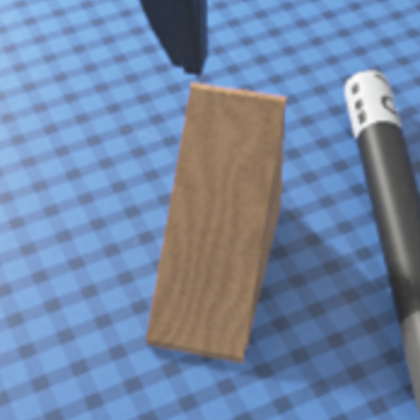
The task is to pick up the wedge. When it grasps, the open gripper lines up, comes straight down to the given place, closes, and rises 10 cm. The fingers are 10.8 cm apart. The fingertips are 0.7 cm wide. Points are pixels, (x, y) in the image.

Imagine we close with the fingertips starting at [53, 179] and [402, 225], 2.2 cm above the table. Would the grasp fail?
No.
